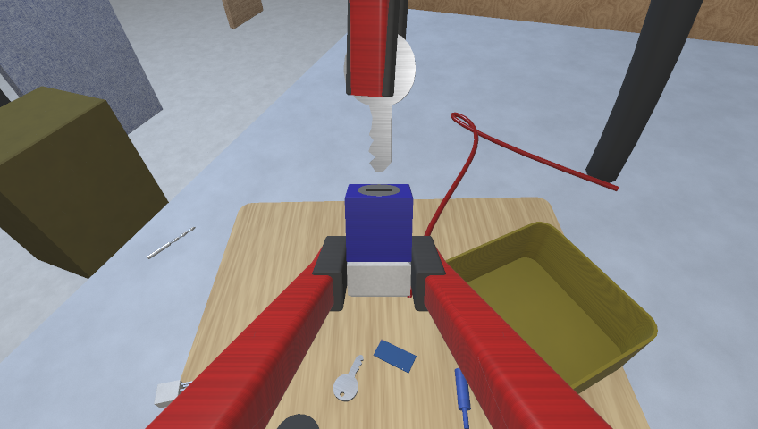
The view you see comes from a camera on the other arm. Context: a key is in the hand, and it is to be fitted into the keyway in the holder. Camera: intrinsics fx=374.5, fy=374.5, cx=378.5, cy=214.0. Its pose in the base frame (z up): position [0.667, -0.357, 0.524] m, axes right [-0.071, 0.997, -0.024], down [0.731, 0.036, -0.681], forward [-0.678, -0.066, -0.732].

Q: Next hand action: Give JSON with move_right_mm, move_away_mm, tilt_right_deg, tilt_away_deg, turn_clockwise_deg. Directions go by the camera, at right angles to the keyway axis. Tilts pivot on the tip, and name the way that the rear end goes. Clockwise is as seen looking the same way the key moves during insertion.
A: {"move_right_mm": -0.2, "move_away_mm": -5.8, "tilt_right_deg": 0, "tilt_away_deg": -3, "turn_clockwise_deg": -7}
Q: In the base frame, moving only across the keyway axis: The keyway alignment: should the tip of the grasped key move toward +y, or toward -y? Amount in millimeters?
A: +y, 0.2 mm
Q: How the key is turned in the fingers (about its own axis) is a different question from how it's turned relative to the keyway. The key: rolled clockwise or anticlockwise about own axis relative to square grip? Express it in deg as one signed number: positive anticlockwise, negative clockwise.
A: 7
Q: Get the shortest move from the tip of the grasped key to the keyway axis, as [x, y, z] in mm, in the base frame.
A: [5.1, 0.2, 2.7]
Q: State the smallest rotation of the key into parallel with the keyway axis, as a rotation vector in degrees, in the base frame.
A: [0, 3, 0]
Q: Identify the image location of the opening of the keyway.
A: [379, 189]
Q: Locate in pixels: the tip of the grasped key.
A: [379, 171]
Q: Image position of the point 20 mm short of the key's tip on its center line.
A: [379, 107]
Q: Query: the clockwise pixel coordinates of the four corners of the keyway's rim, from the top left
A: [366, 188], [391, 188], [392, 191], [365, 191]
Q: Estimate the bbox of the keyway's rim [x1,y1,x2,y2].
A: [365, 188, 392, 191]
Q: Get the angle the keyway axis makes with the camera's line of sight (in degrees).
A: 74°
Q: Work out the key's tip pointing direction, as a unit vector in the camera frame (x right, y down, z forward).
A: [0.00, 0.96, 0.29]
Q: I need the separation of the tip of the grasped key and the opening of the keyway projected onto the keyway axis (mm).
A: 4.5 mm
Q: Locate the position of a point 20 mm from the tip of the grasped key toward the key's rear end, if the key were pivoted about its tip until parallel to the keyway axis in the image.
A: [379, 107]
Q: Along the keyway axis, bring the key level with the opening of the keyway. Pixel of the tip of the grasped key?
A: [379, 185]
